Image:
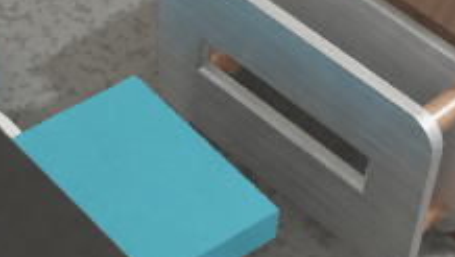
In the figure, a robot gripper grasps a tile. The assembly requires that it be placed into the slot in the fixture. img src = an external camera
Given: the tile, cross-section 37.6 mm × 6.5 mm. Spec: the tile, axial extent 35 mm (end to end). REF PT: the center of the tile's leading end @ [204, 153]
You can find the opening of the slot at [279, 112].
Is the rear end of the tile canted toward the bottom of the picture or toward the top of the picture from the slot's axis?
up
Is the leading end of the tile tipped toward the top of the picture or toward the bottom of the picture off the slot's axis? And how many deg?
down, 4°
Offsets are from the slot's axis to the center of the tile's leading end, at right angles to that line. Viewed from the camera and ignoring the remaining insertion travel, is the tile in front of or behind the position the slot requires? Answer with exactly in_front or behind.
behind
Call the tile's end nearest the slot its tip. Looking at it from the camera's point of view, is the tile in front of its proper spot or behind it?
behind
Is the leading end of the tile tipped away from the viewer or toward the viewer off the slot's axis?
toward
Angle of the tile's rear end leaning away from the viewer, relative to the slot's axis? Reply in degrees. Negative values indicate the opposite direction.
+3
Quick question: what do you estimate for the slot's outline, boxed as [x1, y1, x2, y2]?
[200, 38, 365, 188]
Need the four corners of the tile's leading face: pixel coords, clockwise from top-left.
[135, 74], [279, 209], [276, 236], [135, 102]
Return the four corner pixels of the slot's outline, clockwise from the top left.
[201, 38], [365, 159], [360, 188], [200, 68]
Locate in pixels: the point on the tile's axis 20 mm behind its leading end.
[105, 207]
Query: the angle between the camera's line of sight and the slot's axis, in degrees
56°
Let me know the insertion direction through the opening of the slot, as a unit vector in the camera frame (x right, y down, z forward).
[0.72, -0.53, 0.44]
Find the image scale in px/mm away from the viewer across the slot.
3.3
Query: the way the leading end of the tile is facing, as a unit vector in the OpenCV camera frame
[0.79, -0.47, 0.40]
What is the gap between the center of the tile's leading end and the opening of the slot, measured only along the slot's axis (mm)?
15.4 mm
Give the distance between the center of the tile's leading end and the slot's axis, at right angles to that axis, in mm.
2.3 mm
